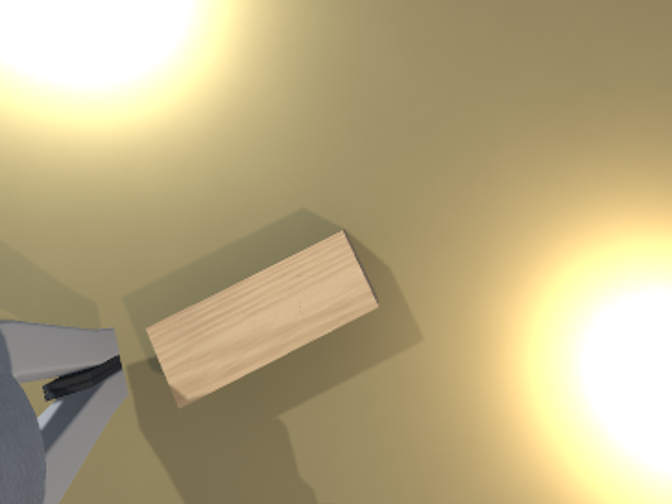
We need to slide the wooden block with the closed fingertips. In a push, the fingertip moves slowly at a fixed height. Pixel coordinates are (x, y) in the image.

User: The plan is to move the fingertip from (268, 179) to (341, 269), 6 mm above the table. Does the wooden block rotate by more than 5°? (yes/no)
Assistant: yes

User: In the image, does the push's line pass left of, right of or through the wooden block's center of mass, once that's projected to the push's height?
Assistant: Right of it

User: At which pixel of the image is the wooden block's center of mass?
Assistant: (268, 312)

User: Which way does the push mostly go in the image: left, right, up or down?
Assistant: down
